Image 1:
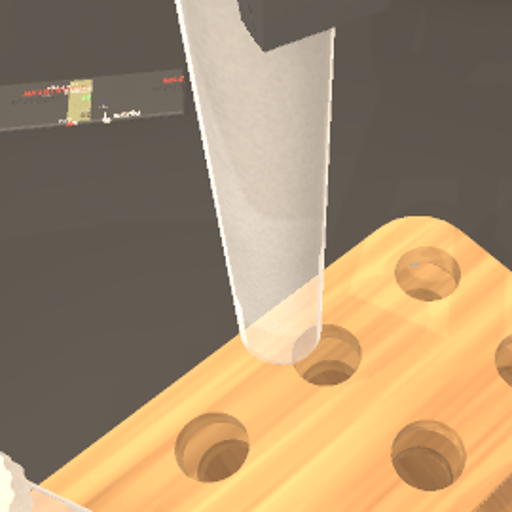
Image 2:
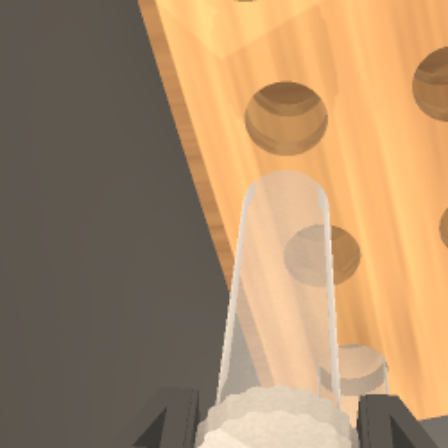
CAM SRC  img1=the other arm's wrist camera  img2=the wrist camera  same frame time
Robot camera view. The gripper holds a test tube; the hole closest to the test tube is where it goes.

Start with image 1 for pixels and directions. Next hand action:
Tilt the test tube's back end 6° to the left, pivoting on its leading end. Move the test tube 10.6 mm to the right and 3.8 mm further from the camera. Then guide it straight in.
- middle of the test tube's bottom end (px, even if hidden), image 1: (281, 332)
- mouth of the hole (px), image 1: (326, 354)
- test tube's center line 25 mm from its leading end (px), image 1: (275, 261)
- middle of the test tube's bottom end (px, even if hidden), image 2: (285, 207)
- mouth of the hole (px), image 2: (286, 119)
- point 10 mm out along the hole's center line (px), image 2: (285, 139)
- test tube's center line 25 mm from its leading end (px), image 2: (283, 262)
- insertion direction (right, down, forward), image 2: [0.03, -0.34, 0.94]
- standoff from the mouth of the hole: 21.5 mm
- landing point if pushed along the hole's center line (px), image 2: (287, 161)
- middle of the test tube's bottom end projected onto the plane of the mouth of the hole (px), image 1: (291, 372)
